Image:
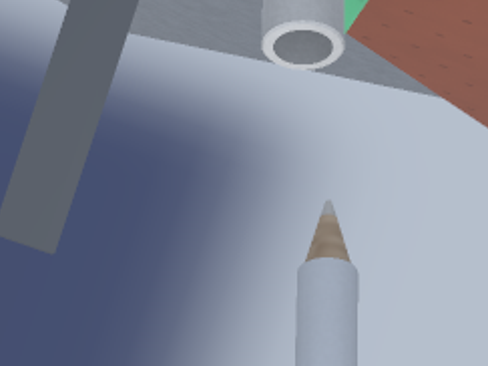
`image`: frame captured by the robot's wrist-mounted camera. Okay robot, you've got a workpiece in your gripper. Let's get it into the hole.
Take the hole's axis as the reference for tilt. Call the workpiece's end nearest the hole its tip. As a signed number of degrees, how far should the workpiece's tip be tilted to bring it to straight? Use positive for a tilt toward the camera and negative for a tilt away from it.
+3.5°
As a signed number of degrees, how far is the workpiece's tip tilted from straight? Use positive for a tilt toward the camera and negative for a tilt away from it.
-3.5°
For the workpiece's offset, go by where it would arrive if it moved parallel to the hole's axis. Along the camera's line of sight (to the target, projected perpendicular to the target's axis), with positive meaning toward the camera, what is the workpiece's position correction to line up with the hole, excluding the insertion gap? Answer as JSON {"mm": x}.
{"mm": 2.3}
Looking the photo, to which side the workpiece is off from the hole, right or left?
Right
